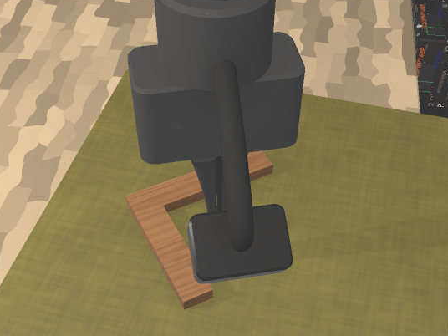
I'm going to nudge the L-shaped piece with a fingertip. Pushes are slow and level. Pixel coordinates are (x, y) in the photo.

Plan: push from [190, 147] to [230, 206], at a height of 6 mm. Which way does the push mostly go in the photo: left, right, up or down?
down

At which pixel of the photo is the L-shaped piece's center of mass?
[189, 212]

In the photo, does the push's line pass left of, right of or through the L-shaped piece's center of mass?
Right of it

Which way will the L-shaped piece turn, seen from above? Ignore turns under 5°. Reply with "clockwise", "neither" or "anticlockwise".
clockwise
